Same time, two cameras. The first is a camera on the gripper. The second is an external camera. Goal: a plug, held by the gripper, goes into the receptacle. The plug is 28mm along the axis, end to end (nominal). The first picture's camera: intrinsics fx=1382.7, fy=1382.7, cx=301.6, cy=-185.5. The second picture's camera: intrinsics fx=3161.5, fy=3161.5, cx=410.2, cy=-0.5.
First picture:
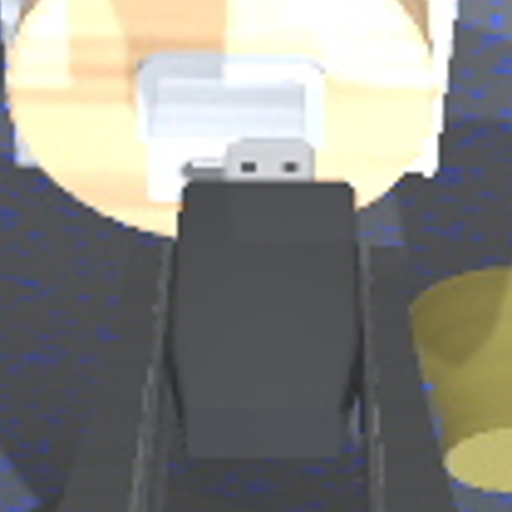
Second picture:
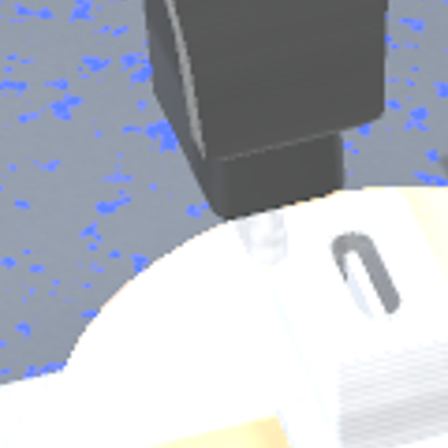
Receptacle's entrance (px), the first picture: (226, 172)
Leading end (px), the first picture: (270, 148)
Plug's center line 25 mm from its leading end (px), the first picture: (264, 395)
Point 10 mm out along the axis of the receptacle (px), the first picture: (222, 258)
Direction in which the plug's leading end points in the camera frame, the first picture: [0.00, -0.57, 0.83]
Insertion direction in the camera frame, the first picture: [0.00, -0.57, 0.83]
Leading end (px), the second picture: (255, 229)
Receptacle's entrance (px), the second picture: (365, 274)
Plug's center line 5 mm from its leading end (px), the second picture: (249, 167)
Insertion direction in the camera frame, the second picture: [0.04, 0.82, 0.57]
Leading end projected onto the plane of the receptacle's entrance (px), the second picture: (257, 256)
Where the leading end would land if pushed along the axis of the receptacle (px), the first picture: (270, 130)
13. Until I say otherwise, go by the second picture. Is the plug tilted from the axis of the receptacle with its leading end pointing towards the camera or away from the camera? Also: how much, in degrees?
0 degrees
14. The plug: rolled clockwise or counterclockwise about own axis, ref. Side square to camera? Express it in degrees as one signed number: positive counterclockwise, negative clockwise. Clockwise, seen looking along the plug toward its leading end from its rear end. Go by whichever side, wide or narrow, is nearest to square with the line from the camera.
14
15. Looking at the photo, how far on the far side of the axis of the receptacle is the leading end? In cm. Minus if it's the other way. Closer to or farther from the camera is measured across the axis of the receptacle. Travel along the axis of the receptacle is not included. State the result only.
0.3
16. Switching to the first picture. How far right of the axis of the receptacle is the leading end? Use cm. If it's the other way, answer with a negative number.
0.4
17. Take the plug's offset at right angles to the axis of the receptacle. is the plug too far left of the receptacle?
no
